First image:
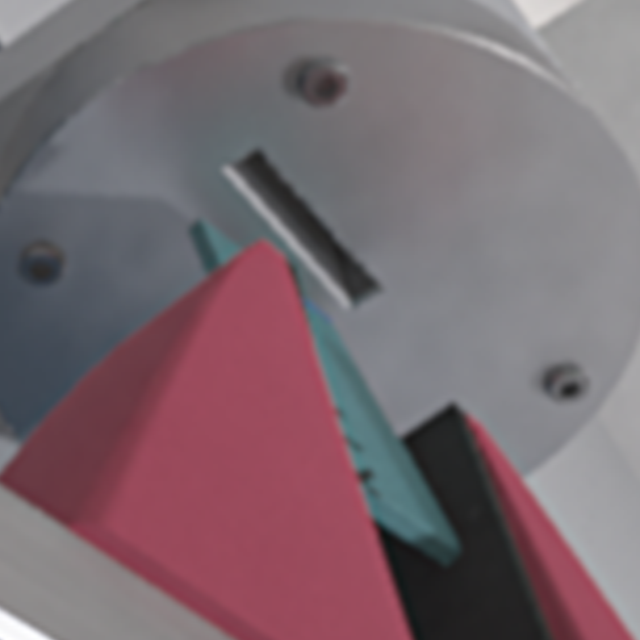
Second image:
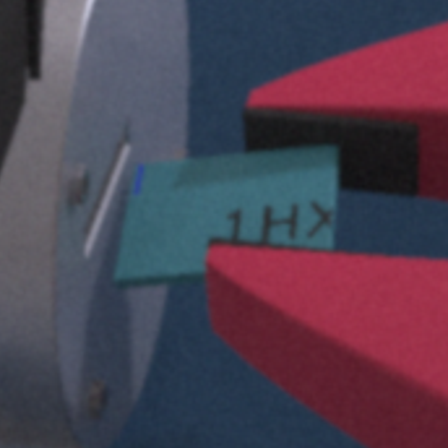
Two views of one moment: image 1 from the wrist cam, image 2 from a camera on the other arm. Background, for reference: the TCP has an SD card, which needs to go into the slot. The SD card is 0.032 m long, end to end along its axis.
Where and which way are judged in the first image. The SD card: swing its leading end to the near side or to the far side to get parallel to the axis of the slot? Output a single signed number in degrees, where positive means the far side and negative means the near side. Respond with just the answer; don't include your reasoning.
0
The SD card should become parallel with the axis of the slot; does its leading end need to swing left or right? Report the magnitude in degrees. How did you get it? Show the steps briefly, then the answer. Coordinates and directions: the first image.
Leading end at (260, 273)
30 mm back along its center line: (368, 489)
If it were straight, that would be at (305, 509)
The difference has a component of 65.7 px right
At about 11.13 px/mm, that's 65.7 / 11.13 = 5.9 mm
Its rear end leans asin(5.9 / 30) = 11° that way, so its leading end points left
Answer: right, 11 degrees
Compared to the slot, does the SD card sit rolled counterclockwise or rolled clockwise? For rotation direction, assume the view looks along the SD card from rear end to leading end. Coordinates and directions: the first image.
counterclockwise
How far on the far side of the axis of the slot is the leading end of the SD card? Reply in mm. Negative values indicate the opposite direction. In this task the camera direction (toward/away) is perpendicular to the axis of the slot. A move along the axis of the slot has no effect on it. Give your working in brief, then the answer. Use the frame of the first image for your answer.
The first image: leading end at (260, 273), slot at (306, 231)
The second image: leading end at (125, 225), slot at (108, 186)
Let g be the gap along the axis, d the offset away from the first image's camera, and s the offset to the right in the first image
s ≈ -6.5 mm
In the first image it looks 3.4 mm out along the axis: 0.65 g + 0.76 d + 0.03 s = 3.4
In the second image it looks 3.2 mm out along the axis: 0.97 g + 0.22 d - 0.06 s = 3.2
Solving: g = 2.3 mm, d = 2.8 mm
Answer: 2.8
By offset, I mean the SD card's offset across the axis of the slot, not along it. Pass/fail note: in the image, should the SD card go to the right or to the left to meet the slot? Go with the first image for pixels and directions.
To the right
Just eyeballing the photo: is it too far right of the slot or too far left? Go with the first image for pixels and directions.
It's too far left.
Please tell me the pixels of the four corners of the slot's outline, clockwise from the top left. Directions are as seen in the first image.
(229, 169), (258, 150), (378, 289), (350, 305)
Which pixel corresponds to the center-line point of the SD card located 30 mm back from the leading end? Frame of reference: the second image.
(320, 207)
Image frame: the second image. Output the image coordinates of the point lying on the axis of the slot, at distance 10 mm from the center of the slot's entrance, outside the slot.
(173, 192)
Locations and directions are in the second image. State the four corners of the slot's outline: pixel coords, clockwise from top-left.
(127, 123), (129, 144), (87, 253), (85, 230)
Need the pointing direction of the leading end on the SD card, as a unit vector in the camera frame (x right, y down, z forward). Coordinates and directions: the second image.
[-0.96, 0.13, 0.26]
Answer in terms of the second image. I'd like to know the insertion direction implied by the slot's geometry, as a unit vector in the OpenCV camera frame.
[-0.97, -0.07, 0.24]
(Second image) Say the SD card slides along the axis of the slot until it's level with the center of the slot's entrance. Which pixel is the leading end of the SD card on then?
(110, 223)
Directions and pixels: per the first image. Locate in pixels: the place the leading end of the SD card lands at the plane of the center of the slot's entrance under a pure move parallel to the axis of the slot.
(257, 260)
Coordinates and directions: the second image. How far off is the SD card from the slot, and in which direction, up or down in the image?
5.5 mm down
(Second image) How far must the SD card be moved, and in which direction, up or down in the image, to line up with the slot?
5.5 mm up
